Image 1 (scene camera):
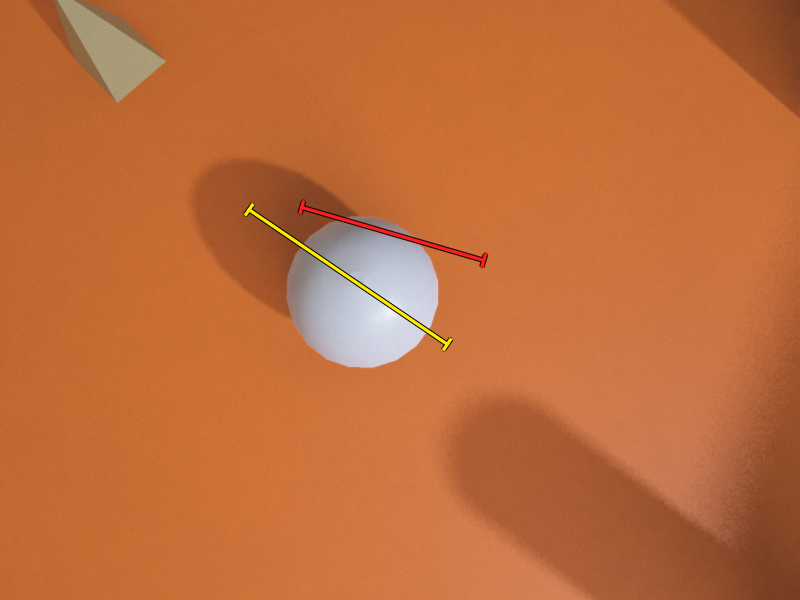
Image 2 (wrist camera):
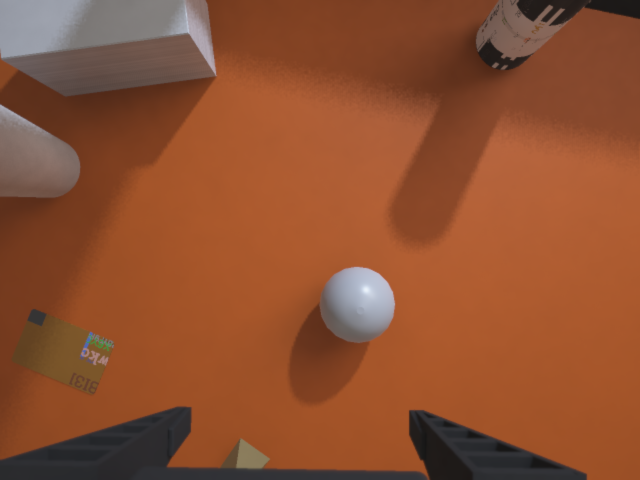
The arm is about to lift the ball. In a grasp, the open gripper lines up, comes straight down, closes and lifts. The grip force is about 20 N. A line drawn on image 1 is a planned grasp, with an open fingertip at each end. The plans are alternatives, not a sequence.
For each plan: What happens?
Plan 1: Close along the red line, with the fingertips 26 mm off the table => It slips out as the fingers close.
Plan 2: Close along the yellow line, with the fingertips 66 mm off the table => The fingers miss it, and close on air.
